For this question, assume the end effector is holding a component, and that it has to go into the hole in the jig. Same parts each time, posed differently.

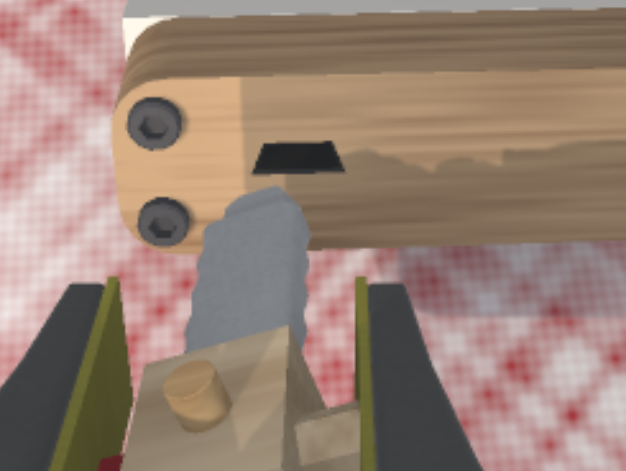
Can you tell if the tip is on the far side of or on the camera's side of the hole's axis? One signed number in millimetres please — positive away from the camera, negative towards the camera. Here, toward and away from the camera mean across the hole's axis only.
-0.5
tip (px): (260, 196)
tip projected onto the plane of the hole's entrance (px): (260, 155)
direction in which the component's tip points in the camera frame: [0.00, -0.50, 0.86]
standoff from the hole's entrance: 9.8 mm

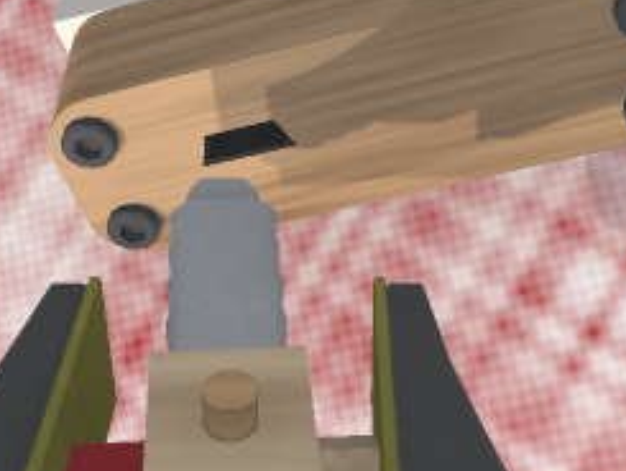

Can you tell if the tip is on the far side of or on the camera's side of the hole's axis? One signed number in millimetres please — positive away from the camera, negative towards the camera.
0.9
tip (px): (222, 184)
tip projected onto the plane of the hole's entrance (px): (224, 147)
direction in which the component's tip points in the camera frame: [-0.10, -0.56, 0.82]
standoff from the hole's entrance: 6.9 mm

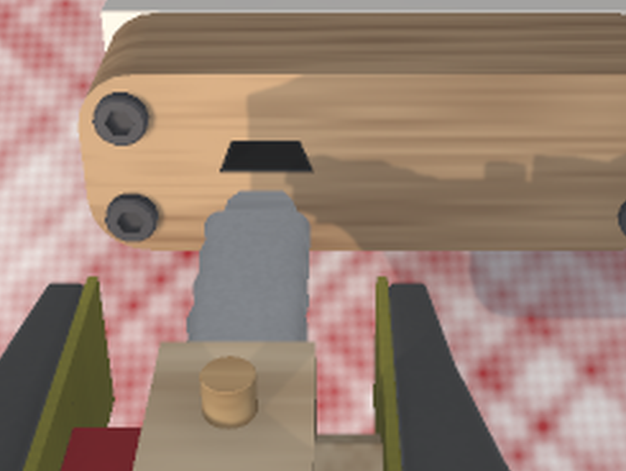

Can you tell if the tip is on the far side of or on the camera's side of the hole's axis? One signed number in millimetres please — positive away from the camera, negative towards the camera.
0.0
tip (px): (261, 196)
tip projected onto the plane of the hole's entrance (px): (266, 157)
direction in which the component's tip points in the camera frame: [0.00, -0.50, 0.86]
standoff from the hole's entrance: 9.3 mm

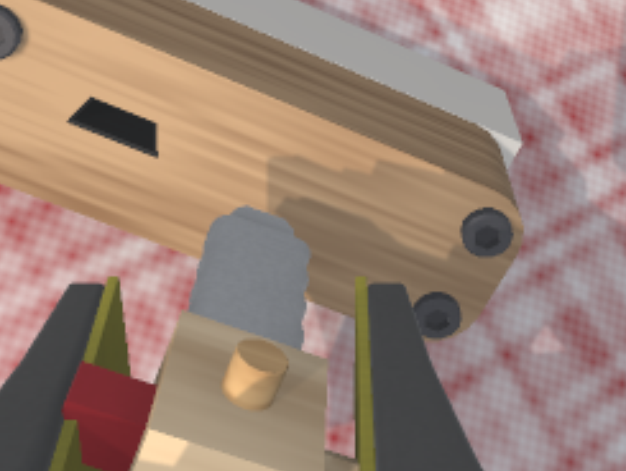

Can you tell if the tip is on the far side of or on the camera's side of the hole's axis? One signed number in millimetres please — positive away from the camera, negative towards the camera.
1.9
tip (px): (262, 218)
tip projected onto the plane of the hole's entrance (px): (267, 179)
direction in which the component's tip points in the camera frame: [0.02, -0.40, 0.91]
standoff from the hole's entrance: 9.7 mm

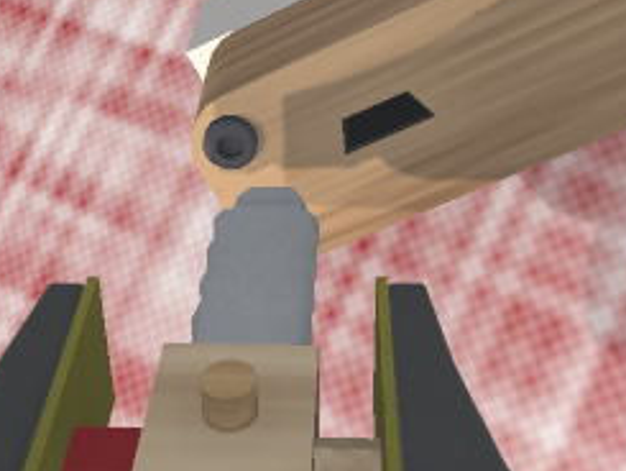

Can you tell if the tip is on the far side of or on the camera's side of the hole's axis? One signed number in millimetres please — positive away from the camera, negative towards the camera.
6.2
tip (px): (271, 193)
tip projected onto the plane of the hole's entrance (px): (274, 165)
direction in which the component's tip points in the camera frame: [0.03, -0.52, 0.86]
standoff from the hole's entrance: 6.4 mm

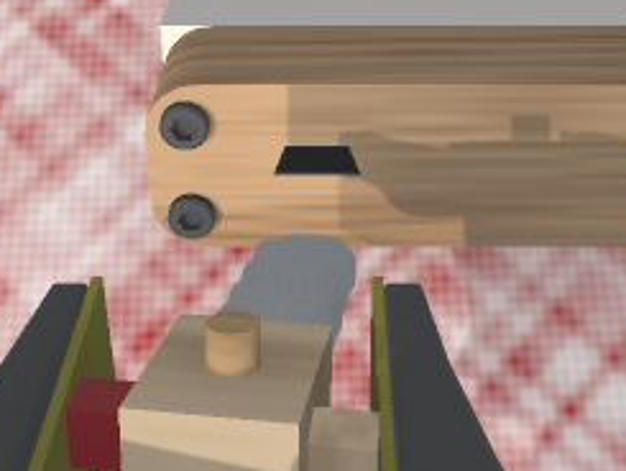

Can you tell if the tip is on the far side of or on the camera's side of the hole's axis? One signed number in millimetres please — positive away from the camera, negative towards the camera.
-0.3
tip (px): (315, 241)
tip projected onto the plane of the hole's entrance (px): (317, 158)
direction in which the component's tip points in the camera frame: [0.15, -0.30, 0.94]
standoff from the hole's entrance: 19.7 mm

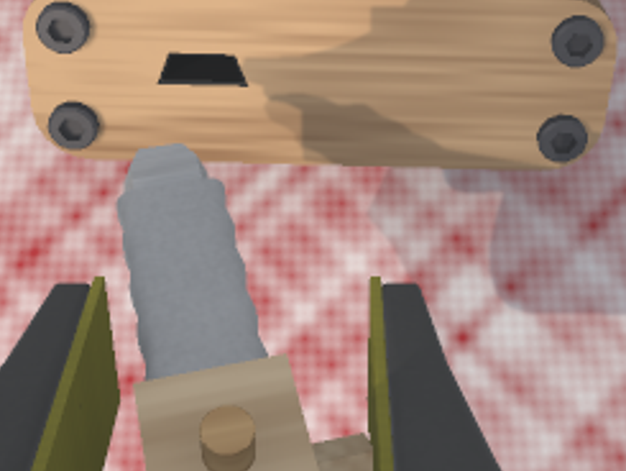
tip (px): (160, 151)
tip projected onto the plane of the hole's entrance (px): (184, 65)
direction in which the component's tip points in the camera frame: [-0.25, -0.70, 0.67]
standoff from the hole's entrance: 22.3 mm

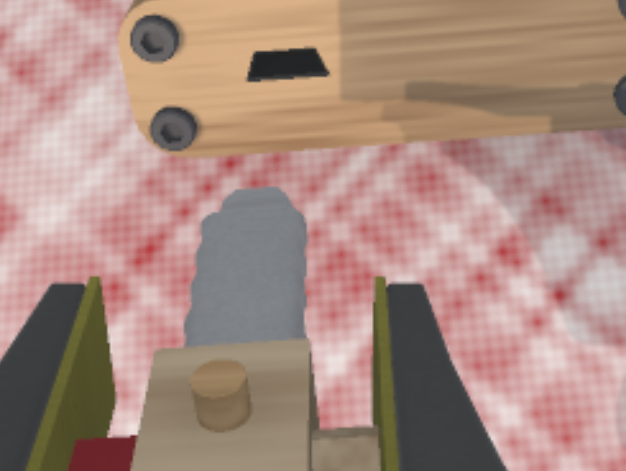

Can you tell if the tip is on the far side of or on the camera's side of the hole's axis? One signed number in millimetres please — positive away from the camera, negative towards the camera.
2.5
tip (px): (257, 194)
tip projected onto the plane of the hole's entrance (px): (277, 79)
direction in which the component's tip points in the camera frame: [-0.01, -0.51, 0.86]
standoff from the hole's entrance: 28.9 mm
